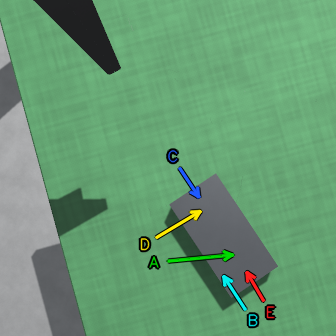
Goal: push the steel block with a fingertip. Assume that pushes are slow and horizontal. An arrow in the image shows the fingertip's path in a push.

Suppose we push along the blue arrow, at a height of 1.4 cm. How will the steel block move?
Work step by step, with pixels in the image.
The push goes from (179, 168) to (198, 196).
In the image, it goes mostly down.
The center of mass is at (223, 233).
The push's line passes through the center of mass.
Pushing down, through the center of mass, slides it with almost no turn.
Answer: It slides along with almost no turn.
